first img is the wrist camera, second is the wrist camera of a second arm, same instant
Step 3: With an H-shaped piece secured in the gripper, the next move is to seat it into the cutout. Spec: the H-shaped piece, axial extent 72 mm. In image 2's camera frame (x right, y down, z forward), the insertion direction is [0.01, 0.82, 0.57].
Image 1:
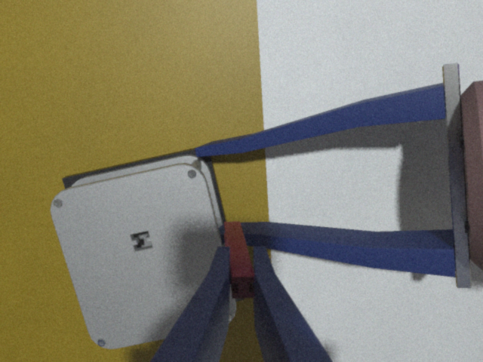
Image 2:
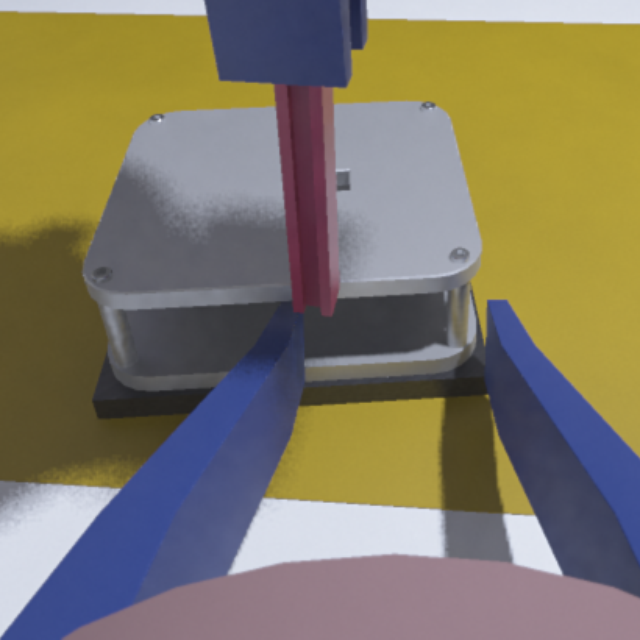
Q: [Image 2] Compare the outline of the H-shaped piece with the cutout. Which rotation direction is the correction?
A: Counterclockwise
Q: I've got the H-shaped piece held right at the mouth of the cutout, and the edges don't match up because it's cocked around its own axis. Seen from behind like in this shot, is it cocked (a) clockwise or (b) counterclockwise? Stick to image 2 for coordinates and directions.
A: a
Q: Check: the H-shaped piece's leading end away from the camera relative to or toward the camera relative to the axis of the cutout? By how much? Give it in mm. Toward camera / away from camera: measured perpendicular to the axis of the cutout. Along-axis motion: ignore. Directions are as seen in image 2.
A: Toward, 44.1 mm
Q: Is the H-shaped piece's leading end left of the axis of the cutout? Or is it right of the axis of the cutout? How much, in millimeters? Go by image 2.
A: Left, 5.2 mm
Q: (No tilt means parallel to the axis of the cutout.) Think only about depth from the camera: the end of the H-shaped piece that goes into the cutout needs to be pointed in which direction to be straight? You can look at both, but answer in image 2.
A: Toward the camera
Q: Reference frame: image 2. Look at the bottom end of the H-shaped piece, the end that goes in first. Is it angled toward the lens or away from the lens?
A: away
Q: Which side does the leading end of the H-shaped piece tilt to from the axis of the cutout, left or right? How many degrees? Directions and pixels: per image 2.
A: Left, 1.4 degrees
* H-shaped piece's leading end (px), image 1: (232, 229)
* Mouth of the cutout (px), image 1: (141, 241)
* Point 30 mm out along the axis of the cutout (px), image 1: (126, 265)
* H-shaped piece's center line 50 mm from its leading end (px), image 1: (239, 265)
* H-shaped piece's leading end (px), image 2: (316, 299)
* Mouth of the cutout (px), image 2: (331, 180)
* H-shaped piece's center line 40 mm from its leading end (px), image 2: (307, 134)
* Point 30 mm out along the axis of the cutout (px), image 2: (323, 68)
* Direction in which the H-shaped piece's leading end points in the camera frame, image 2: [-0.02, 0.77, 0.63]
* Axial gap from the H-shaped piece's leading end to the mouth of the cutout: 1.6 mm
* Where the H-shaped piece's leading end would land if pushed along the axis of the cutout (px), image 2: (317, 305)
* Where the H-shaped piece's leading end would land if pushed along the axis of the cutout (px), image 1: (232, 228)
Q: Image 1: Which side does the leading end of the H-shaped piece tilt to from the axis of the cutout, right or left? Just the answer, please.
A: Left
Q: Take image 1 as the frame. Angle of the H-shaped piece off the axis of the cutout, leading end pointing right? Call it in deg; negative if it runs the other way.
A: -3.1
